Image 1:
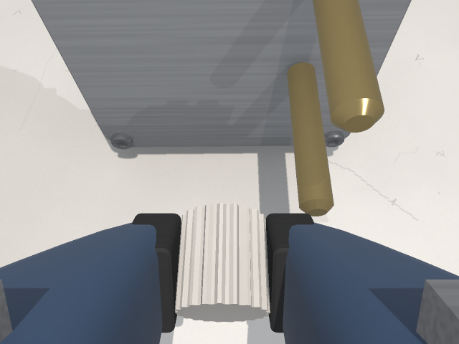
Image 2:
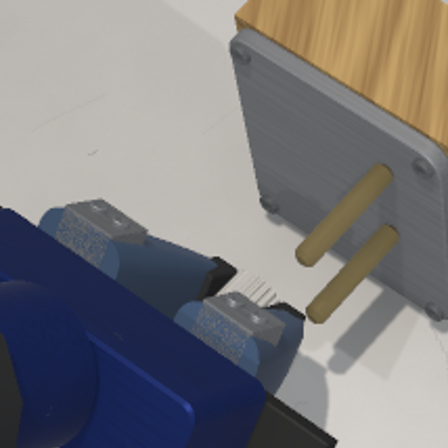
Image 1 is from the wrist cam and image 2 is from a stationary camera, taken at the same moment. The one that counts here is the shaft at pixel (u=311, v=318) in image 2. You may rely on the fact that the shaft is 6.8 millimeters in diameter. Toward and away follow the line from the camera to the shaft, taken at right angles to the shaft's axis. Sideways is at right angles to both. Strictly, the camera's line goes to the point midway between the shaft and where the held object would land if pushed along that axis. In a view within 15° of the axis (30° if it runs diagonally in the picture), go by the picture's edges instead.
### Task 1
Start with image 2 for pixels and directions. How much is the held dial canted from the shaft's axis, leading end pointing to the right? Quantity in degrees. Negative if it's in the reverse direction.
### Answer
+1.4

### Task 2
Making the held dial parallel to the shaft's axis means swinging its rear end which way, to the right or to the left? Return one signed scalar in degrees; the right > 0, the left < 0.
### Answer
+1.4

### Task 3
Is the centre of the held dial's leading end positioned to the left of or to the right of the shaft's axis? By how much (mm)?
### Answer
left, 16.1 mm

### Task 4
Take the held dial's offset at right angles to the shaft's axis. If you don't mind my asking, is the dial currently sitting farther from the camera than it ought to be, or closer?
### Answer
farther

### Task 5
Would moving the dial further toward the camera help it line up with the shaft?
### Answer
Yes

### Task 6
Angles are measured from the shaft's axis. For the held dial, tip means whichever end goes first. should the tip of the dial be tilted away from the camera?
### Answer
no
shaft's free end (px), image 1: (317, 212)
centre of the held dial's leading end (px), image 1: (223, 221)
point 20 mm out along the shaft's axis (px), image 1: (329, 320)
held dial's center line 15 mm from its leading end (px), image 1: (222, 298)
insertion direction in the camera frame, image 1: [0.00, -0.88, 0.48]
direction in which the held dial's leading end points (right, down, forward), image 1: [0.01, -0.86, 0.51]
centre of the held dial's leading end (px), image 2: (260, 291)
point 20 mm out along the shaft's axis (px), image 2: (266, 367)
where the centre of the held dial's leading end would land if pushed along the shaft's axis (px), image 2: (263, 288)
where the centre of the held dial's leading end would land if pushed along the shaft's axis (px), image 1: (223, 215)

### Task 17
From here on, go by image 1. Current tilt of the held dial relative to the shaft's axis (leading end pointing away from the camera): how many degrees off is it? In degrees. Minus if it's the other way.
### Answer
+2.2

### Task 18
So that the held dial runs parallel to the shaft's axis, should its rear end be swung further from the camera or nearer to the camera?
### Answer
further
